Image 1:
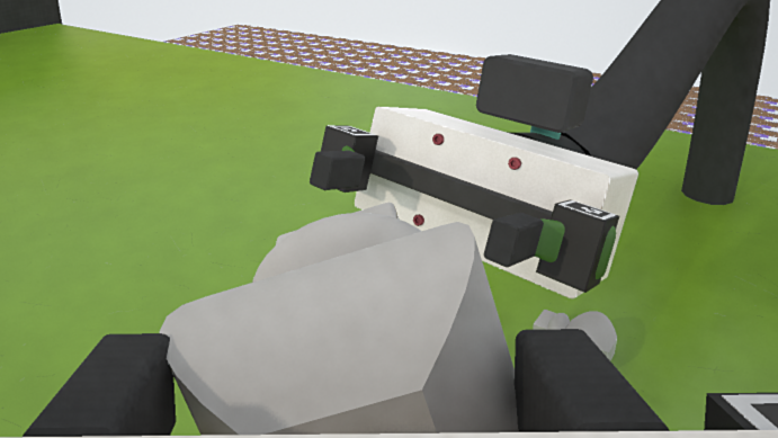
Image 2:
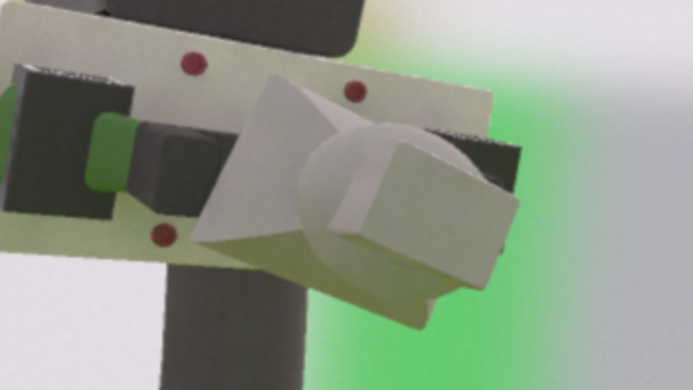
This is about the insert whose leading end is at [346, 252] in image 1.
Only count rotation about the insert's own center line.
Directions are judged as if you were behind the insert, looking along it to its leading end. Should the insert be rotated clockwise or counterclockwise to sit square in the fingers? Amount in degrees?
clockwise, 18°
